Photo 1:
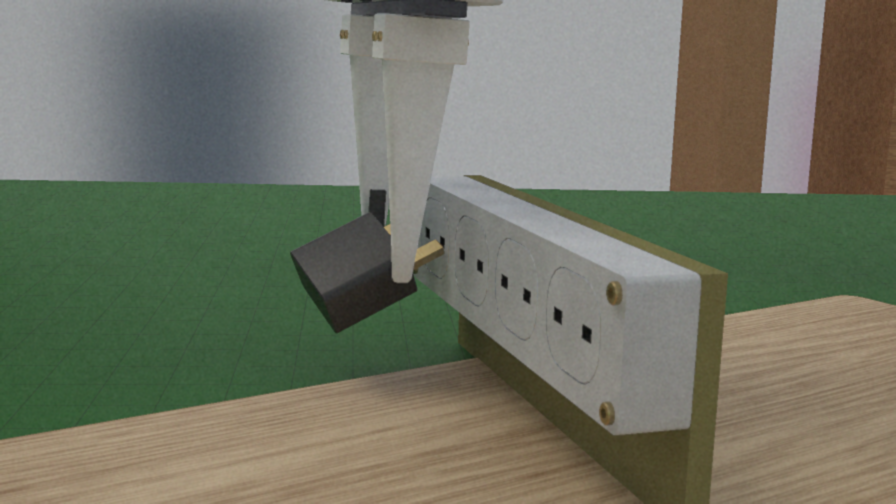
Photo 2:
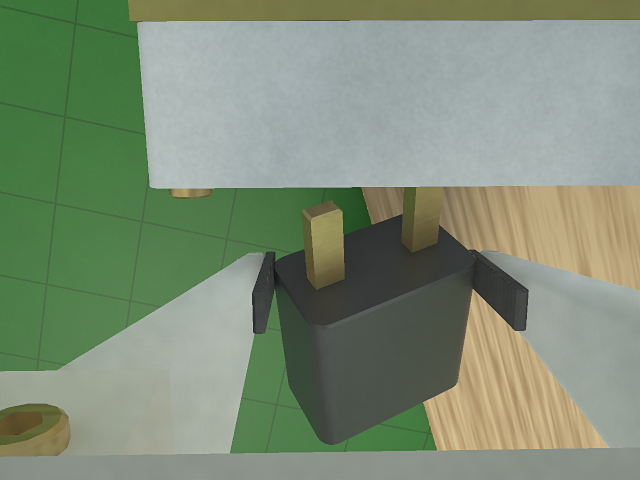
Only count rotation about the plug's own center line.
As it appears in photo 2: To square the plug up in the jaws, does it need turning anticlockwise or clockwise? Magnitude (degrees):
clockwise, 26°
